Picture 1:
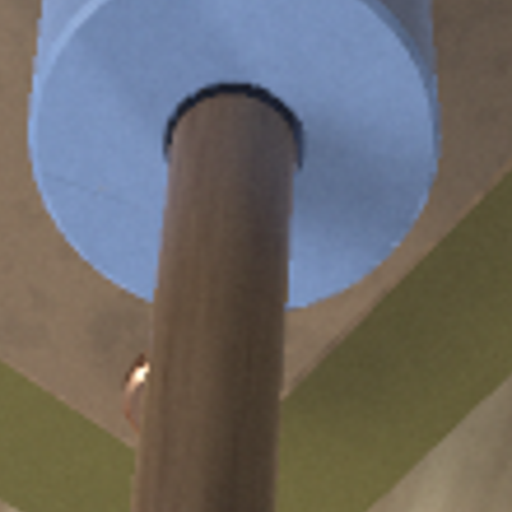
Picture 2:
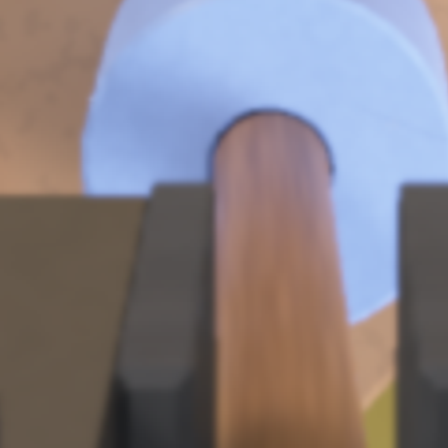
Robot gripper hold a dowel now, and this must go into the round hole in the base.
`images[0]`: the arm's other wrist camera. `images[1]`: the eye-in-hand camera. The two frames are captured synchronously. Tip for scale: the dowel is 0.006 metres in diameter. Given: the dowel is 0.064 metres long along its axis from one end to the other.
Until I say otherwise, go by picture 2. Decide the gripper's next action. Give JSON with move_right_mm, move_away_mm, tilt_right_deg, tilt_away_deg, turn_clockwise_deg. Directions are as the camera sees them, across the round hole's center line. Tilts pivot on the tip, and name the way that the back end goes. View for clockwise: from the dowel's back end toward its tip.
{"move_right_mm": -0.1, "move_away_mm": 0.1, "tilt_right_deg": -2, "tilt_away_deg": 1, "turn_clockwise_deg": 0}
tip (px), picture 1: (233, 150)
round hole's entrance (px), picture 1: (234, 145)
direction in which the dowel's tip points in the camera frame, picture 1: [0.04, -0.69, 0.72]
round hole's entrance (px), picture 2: (269, 169)
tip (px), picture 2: (270, 168)
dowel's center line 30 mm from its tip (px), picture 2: (285, 382)
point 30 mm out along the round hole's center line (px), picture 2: (260, 394)
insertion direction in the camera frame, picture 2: [0.00, -0.38, 0.93]
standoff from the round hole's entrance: 0.3 mm
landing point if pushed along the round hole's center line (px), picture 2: (271, 167)
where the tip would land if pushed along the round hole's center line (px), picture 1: (233, 147)
